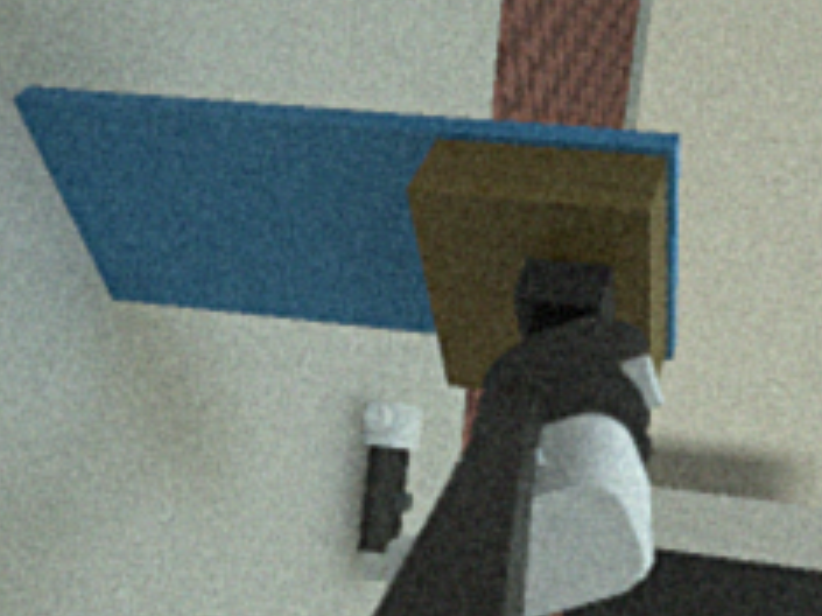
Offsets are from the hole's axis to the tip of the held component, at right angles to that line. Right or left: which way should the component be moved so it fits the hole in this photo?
left
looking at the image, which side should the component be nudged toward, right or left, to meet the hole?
left
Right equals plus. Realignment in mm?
-2 mm
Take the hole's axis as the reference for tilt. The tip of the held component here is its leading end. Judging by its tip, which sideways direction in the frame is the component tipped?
Left
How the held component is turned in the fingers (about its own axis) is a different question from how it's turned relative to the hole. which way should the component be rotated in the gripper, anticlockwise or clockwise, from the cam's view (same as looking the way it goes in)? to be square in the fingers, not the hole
clockwise
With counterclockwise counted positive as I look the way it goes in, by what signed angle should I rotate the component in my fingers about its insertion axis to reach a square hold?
-19.4°
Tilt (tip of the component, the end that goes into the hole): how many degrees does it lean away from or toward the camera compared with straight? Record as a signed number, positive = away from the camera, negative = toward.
20.3°
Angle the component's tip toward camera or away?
toward
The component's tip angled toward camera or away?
away
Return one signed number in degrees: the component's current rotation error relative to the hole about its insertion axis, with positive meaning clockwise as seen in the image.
-19.4
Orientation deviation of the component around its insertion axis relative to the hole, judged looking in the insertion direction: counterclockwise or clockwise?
counterclockwise
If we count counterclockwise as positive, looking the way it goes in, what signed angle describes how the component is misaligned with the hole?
19.4°
